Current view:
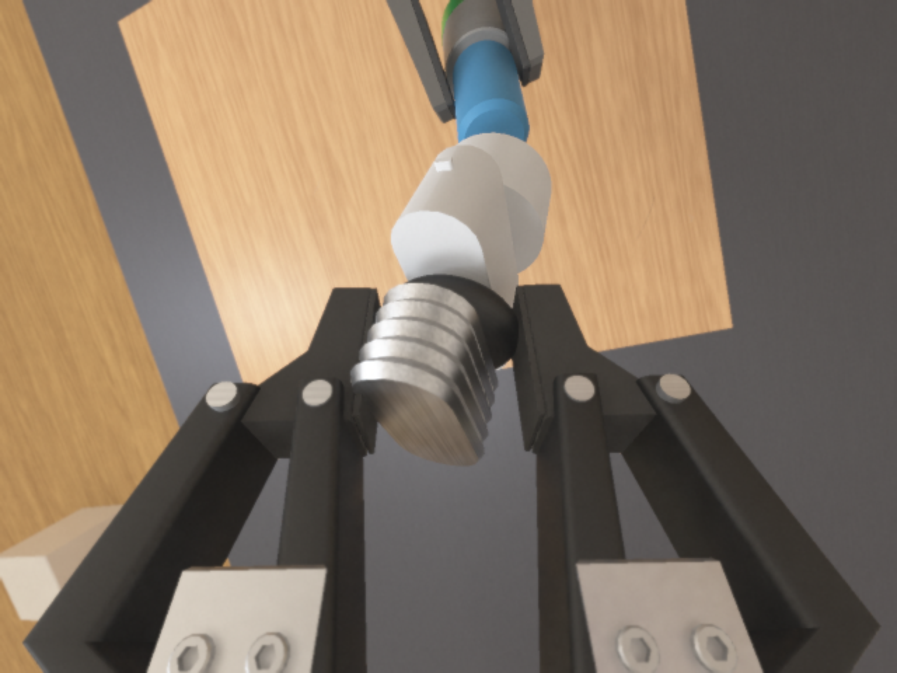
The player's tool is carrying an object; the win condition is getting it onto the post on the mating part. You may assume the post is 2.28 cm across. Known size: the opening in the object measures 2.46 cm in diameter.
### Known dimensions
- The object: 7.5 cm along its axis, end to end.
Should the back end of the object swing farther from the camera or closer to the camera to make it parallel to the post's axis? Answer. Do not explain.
farther
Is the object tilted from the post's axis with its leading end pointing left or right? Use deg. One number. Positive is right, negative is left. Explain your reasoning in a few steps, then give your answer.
Leading end at (493, 188)
50 mm back along its center line: (453, 323)
If it were straight, that would be at (515, 340)
The difference has a component of 57.2 px left
At about 4.48 px/mm, that's 57.2 / 4.48 = 12.8 mm
Its back end leans asin(12.8 / 50) = 15° that way, so its leading end points right
=> 15
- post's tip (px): (494, 138)
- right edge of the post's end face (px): (523, 131)
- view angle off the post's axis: 35°
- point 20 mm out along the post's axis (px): (501, 181)
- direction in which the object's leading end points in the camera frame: [0.24, -0.80, 0.55]
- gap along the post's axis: 22.2 mm
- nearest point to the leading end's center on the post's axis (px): (501, 187)
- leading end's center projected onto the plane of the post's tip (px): (486, 140)
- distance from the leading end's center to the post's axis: 2.3 mm
